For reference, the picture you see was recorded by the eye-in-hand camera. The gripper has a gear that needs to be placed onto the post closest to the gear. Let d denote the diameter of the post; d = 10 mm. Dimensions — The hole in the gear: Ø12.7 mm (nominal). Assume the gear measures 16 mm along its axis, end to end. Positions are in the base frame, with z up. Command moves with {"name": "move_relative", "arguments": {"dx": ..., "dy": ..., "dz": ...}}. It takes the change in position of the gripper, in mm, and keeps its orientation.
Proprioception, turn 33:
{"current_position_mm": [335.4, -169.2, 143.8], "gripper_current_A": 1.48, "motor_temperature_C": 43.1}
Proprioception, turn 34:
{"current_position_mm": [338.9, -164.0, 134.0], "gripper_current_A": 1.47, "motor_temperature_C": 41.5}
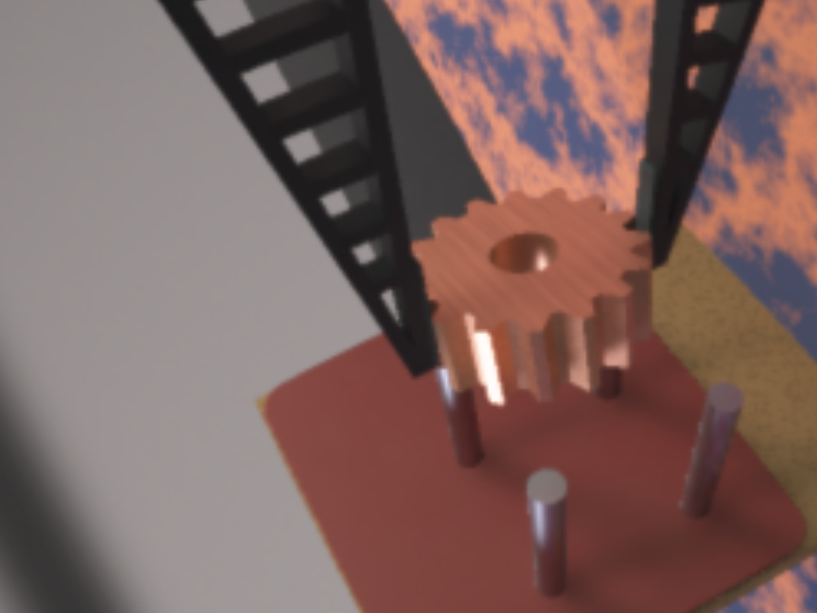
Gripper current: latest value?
1.47 A
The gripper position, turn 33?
[335.4, -169.2, 143.8]
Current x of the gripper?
338.9 mm
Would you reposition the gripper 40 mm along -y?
{"name": "move_relative", "arguments": {"dx": 0.0, "dy": -40.0, "dz": 0.0}}
